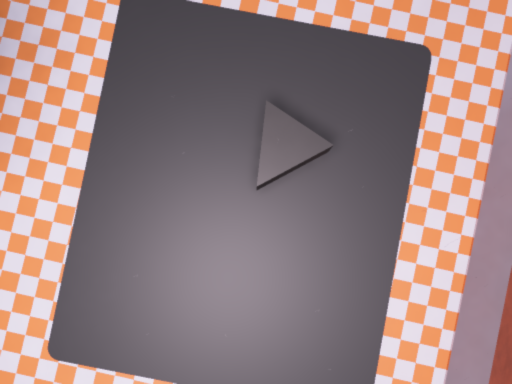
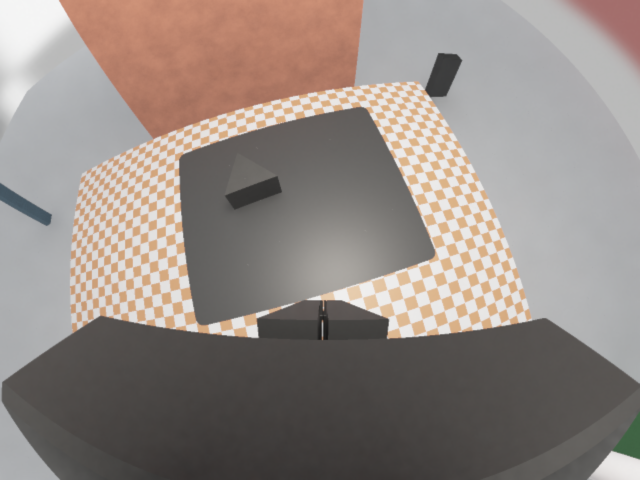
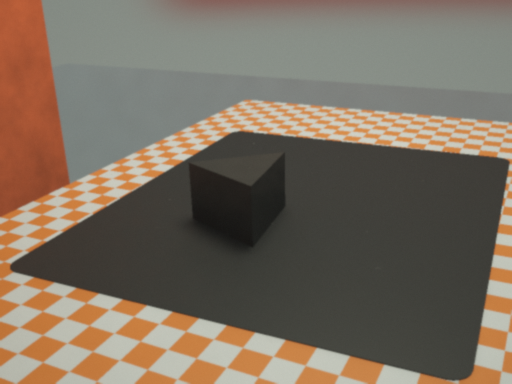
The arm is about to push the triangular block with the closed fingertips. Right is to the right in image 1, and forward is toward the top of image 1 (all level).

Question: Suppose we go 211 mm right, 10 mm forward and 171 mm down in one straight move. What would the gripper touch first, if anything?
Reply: The triangular block
